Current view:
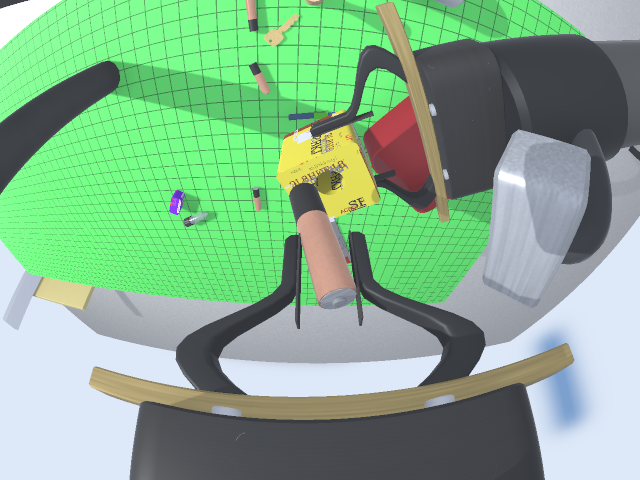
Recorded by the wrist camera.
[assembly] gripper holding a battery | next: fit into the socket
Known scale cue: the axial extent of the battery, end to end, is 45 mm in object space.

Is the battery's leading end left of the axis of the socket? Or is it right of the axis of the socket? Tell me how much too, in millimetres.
Left, 10.5 mm

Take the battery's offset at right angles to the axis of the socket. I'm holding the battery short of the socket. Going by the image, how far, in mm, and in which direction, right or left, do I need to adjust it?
10.5 mm, right

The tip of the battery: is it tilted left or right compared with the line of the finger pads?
Left

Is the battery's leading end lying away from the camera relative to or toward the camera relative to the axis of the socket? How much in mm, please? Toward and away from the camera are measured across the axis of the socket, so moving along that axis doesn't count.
Toward, 7.9 mm

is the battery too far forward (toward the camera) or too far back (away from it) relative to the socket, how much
too far forward, 7.9 mm

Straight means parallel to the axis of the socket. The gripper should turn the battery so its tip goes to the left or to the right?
So the tip goes to the right.

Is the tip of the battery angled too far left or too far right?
Too far left

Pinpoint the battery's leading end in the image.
[303, 194]

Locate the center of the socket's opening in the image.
[329, 183]

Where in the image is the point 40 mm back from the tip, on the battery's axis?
[334, 286]

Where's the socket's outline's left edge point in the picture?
[314, 183]

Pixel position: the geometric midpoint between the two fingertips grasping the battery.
[325, 237]

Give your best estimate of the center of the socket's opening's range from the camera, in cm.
11.3 cm

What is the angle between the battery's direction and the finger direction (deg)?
13°

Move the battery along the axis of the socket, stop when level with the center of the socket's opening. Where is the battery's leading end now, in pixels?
[304, 168]
